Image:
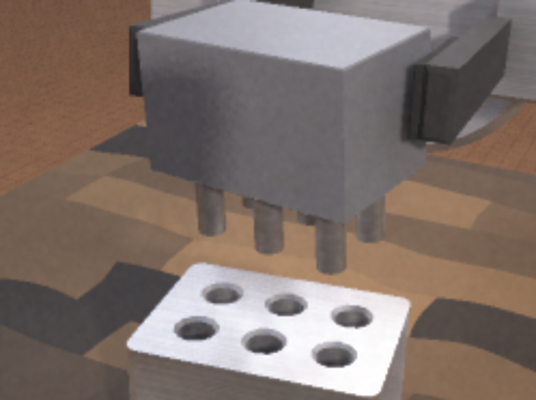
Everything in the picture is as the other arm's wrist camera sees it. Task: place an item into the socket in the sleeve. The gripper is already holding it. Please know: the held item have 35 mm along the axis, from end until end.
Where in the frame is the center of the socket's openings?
(275, 322)

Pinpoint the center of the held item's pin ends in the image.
(290, 233)

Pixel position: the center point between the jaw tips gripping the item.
(281, 84)

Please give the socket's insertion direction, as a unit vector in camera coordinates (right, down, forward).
[-0.05, 0.91, 0.41]

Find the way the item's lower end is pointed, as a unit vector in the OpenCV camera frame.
[0.00, 0.91, 0.42]

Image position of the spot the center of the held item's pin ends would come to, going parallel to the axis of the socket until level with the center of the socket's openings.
(288, 311)

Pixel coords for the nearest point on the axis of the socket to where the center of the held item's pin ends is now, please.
(277, 242)

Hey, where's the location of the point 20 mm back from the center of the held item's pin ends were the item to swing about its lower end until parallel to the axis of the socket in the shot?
(294, 121)

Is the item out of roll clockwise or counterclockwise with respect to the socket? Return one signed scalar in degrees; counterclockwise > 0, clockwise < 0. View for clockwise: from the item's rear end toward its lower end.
-18

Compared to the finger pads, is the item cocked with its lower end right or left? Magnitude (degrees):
2° right

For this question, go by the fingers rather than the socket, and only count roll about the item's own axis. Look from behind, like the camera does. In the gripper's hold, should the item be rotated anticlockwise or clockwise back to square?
It should be rotated anticlockwise by 14 degrees.

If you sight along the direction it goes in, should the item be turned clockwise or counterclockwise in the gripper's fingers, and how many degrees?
Counterclockwise, 14 degrees

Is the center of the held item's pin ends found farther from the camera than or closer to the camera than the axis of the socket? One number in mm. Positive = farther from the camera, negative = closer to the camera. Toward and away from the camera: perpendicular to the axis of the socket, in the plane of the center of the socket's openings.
+3.6

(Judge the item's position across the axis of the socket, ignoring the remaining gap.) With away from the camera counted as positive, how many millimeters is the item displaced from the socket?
3.6 mm

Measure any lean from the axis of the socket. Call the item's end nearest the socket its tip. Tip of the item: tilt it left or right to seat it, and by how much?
Left by 3°

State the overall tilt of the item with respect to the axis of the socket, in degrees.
3
